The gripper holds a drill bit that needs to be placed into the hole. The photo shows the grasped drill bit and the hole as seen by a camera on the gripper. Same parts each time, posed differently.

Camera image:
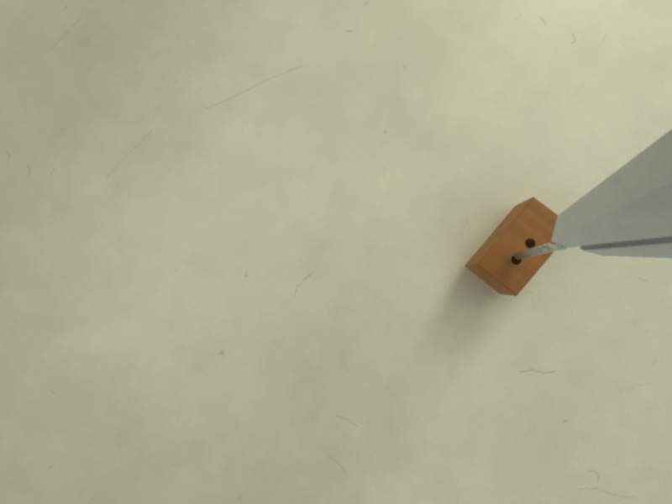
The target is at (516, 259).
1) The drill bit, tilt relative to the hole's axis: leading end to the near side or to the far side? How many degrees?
5° to the far side
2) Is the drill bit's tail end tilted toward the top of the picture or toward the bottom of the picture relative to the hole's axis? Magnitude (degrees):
2° up
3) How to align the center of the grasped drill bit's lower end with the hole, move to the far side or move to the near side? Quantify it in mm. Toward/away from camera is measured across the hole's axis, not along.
1 mm to the near side
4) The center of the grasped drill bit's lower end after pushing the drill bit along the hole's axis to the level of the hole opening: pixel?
(517, 255)

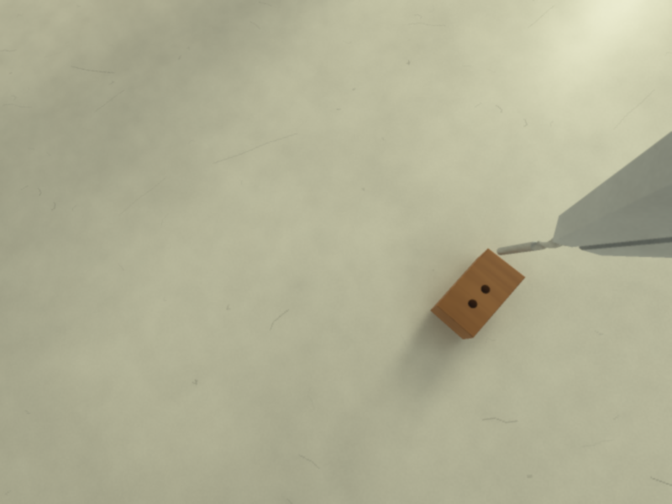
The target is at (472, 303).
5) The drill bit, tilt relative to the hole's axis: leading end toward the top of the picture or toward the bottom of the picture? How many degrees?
12° up
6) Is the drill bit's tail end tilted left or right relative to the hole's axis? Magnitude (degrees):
3° right
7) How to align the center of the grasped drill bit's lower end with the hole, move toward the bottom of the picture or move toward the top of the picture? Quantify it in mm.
19 mm down
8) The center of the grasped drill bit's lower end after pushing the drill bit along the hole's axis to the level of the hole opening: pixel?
(487, 261)

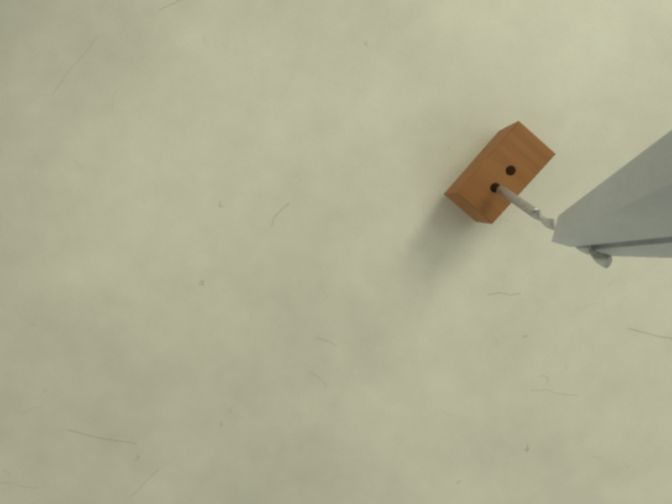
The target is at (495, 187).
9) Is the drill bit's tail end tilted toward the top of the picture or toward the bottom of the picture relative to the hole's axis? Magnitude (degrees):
19° down
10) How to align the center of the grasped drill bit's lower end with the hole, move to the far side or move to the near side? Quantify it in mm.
1 mm to the near side
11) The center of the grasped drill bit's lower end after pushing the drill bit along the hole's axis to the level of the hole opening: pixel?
(497, 189)
